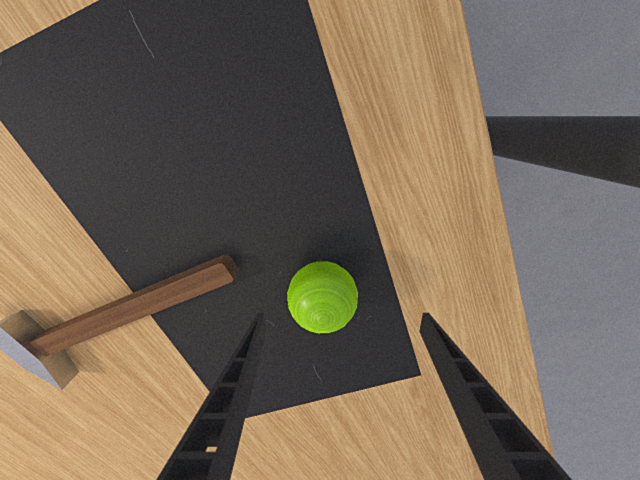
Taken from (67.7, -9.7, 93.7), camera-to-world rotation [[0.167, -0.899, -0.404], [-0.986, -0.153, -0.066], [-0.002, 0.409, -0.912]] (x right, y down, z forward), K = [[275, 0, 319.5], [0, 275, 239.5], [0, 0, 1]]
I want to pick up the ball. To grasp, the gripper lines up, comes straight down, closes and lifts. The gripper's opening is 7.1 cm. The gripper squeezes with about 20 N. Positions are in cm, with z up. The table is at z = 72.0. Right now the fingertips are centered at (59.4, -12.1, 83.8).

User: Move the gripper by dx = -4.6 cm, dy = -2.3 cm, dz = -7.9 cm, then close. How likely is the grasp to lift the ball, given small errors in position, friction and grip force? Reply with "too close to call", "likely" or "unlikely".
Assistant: unlikely

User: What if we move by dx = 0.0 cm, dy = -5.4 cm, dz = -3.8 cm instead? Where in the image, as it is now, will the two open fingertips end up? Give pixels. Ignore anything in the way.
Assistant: (367, 290) and (486, 289)

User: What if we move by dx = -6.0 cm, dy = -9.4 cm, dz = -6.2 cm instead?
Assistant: (394, 344) and (486, 344)
